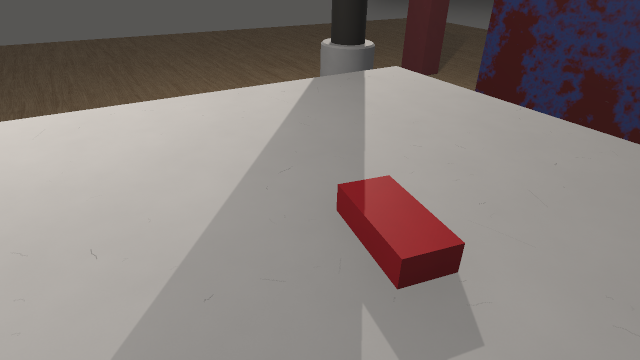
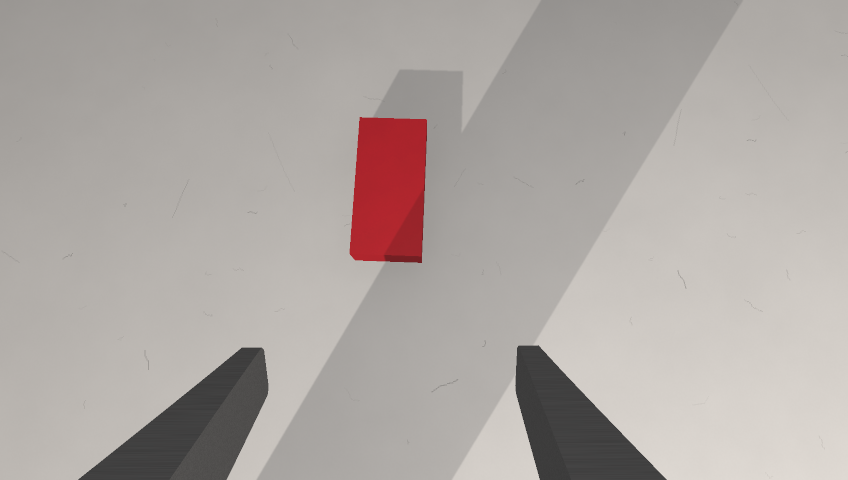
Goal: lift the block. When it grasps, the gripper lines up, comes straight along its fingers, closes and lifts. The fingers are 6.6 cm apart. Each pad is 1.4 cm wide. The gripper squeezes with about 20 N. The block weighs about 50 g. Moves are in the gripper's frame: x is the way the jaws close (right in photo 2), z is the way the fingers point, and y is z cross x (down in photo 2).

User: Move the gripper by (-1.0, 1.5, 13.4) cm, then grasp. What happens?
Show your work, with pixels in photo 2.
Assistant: Open fingertips: (330, 255) and (452, 254)
Their height above the table: 0.9 cm
Way in: clear.
The fingers overlap it by 1.1 cm from their tips.
Width at the pads: 3.6 cm
Once gripped, the pads press on it head-on.
Weight: about 50 g
Center of mass: (390, 190)
The pads can hold that.
Answer: It's held firmly, and lifts cleanly.

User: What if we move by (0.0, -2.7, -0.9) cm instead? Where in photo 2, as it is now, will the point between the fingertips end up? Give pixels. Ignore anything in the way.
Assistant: (384, 286)

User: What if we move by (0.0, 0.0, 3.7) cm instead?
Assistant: (398, 307)

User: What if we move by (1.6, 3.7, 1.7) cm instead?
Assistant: (446, 440)

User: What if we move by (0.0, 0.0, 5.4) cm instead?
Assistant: (401, 287)
